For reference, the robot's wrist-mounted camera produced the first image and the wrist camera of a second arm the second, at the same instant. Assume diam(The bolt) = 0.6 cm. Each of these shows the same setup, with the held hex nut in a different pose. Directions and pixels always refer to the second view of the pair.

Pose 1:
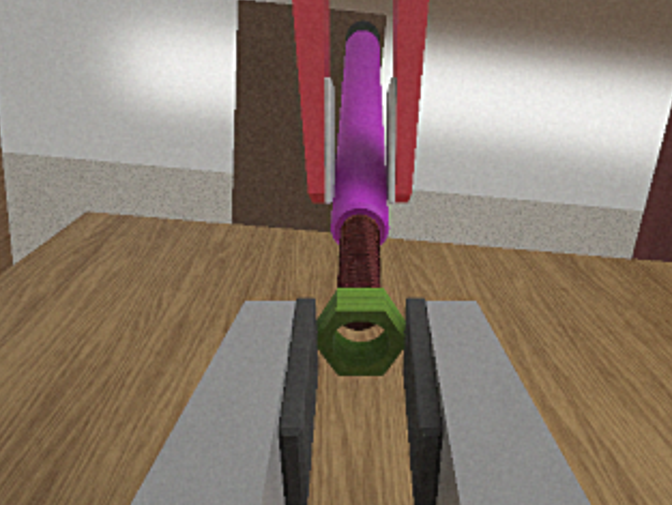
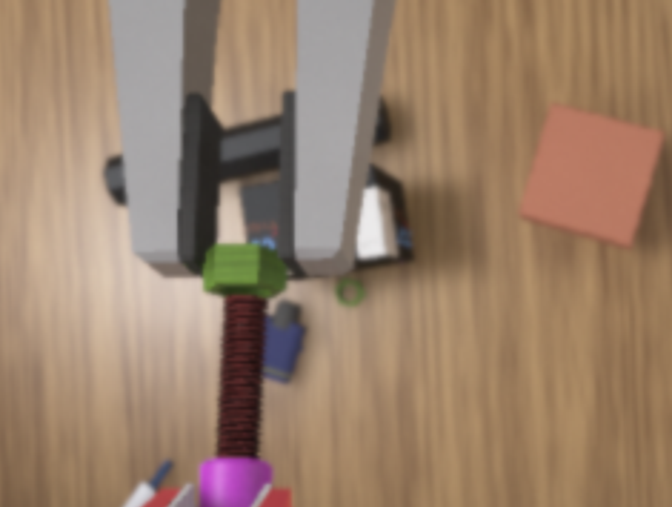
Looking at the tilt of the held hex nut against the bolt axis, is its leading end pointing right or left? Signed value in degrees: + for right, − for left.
+1
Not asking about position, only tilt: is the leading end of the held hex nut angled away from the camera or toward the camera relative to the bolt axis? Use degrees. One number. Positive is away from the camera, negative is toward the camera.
+2
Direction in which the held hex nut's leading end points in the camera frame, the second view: [0.00, 0.97, -0.23]

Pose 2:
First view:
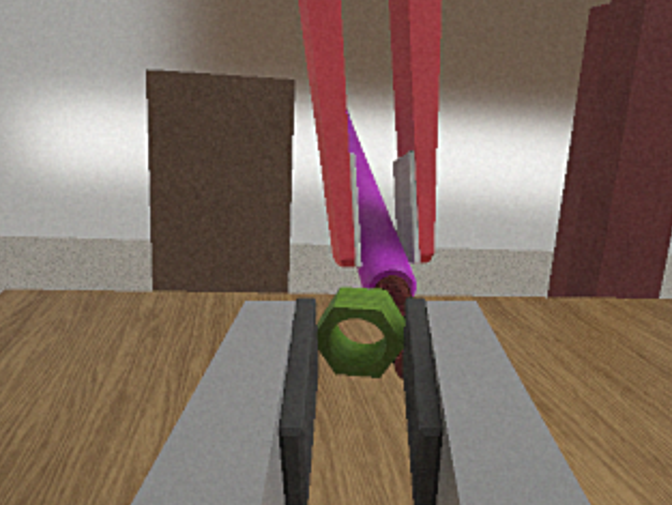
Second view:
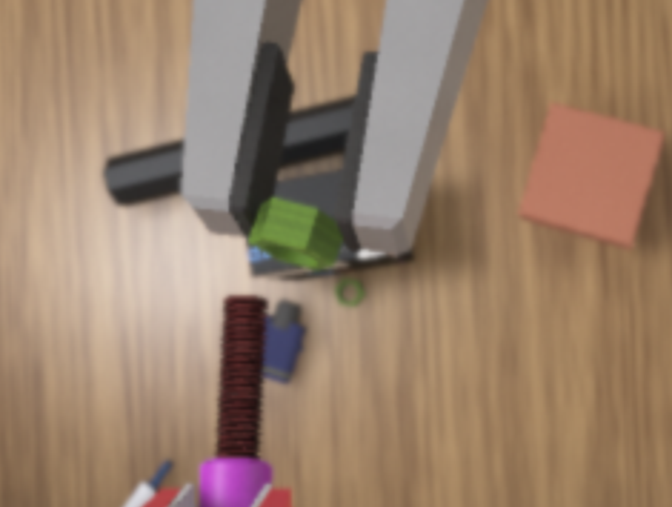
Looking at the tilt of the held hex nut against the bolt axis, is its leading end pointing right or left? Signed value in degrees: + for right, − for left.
-15
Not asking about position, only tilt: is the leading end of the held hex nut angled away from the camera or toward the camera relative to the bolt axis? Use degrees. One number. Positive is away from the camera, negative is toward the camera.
+5
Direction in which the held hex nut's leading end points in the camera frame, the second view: [-0.28, 0.93, -0.22]
